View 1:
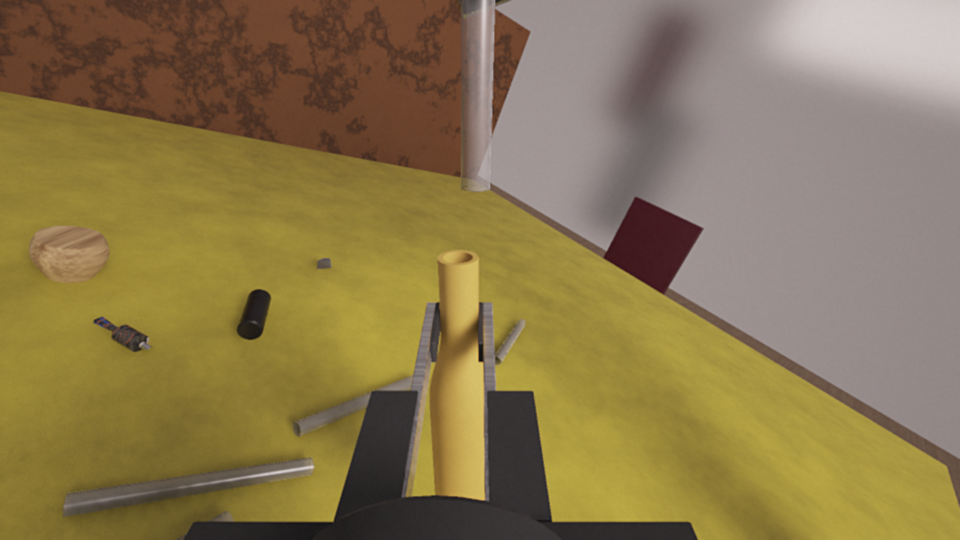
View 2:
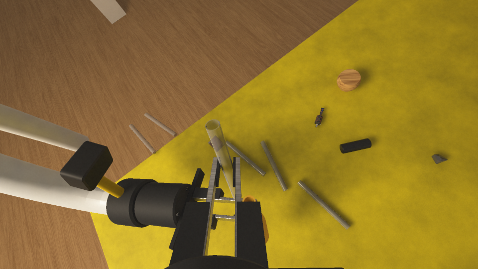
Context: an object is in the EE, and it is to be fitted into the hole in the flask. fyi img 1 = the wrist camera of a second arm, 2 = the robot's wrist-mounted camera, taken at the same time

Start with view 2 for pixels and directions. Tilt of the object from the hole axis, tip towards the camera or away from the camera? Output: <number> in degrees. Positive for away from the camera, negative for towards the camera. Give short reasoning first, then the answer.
If it were straight, the object would be seen about 28° from end-on
It's seen about 26° from end-on
Its tail end leans 28 - 26 = 2° towards the camera, so its tip points away from the camera
Final answer: 2

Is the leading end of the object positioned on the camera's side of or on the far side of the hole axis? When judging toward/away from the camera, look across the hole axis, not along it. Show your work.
View 2: tip at (237, 195), hole at (248, 201)
View 1: tip at (475, 188), hole at (457, 257)
Let g be the gap along the axis, d the offset away from view 2's camera, and s the offset to the right in view 2
s ≈ -9.2 mm
In view 2 it looks 8.9 mm out along the axis: 0.42 g + 0.9 d + 0.04 s = 8.9
In view 1 it looks 22.6 mm out along the axis: 0.93 g - 0.16 d + 0.34 s = 22.6
Solving: g = 27.2 mm, d = -2.4 mm
Final answer: camera's side

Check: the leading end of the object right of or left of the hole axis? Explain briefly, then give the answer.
Tip at (237, 195), hole at (248, 201)
Gap along the axis ≈ 27.3 mm
Pushed straight in, it lands at (241, 206)
Its miss has a component of 8.4 px left
Scale that way ≈ 0.92 px/mm
Offset = 8.4 / 0.92 = 9.1 mm
Final answer: left

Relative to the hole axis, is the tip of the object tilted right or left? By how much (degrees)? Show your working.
Tip at (237, 195)
50 mm back along its center line: (228, 169)
If it were straight, that would be at (226, 168)
The difference has a component of 1.2 px right
At about 1.23 px/mm, that's 1.2 / 1.23 = 1.0 mm
Its tail end leans asin(1.0 / 50) = 1° that way, so its tip points left
Final answer: left, 1 degree

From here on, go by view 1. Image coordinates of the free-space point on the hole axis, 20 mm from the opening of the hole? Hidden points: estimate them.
(456, 204)

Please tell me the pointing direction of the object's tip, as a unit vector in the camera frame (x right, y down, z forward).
[-0.02, 0.93, 0.38]

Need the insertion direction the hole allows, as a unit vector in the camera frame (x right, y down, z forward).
[0.00, 0.91, 0.40]

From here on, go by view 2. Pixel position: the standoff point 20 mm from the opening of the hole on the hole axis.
(246, 193)

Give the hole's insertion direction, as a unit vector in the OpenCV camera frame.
[0.17, 0.66, 0.73]

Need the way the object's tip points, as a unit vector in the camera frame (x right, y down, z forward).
[0.14, 0.64, 0.75]

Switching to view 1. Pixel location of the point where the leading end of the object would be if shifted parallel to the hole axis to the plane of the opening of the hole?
(475, 264)

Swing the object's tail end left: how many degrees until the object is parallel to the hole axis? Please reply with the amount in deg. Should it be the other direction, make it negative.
1
